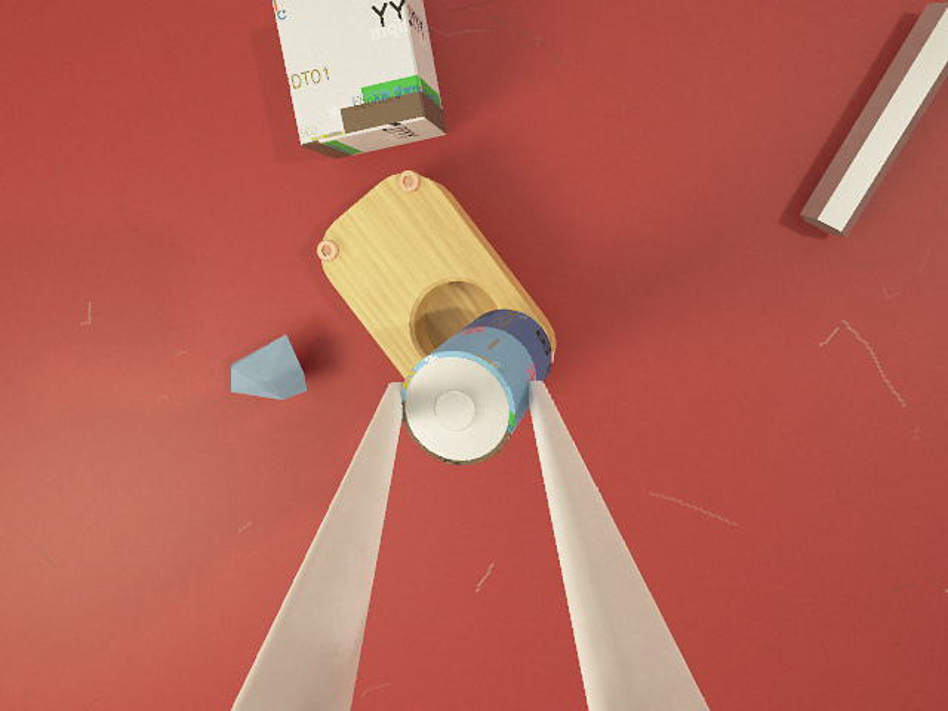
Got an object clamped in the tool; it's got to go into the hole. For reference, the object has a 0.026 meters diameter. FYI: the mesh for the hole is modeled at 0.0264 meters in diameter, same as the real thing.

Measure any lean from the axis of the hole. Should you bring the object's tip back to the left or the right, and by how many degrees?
The left, 5°
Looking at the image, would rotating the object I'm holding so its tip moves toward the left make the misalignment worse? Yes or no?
No
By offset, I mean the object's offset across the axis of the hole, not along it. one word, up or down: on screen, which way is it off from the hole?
down
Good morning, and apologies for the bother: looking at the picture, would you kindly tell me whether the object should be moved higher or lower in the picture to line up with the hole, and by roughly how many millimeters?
Higher, by 6.7 mm
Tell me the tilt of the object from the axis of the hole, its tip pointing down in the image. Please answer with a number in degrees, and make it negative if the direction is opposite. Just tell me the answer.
-6
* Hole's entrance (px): (456, 326)
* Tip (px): (506, 354)
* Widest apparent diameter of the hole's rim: 89 px
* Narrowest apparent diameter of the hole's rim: 87 px
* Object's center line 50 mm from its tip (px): (456, 409)
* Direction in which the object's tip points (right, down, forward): [0.26, -0.24, 0.94]
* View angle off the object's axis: 19°
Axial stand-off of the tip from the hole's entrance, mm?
Can't tell exactly from nearly end-on: probably 2 to 25 mm. A look from the side would settle it.
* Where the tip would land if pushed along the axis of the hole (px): (510, 349)
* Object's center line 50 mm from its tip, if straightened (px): (477, 386)
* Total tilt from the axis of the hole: 8°
